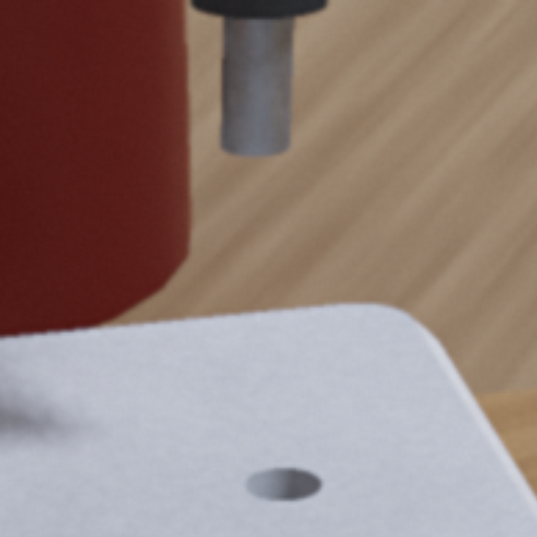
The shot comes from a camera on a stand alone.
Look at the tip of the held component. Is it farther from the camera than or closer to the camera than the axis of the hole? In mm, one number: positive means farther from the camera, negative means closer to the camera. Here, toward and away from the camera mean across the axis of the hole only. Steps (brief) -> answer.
Leading end at (255, 148), hole at (283, 484)
Gap along the axis ≈ 17.3 mm
Pushed straight in, it lands at (255, 455)
Its miss has a component of 29.6 px farther from the camera
Scale that way ≈ 8.23 px/mm
Offset = 29.6 / 8.23 = 3.6 mm
So: 3.6
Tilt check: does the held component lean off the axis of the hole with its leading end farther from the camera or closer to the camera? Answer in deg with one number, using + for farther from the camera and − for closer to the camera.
-6
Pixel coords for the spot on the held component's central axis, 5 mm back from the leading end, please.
(257, 51)
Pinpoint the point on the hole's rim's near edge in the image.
(283, 501)
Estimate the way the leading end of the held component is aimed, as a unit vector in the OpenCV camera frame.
[0.02, 0.91, 0.42]
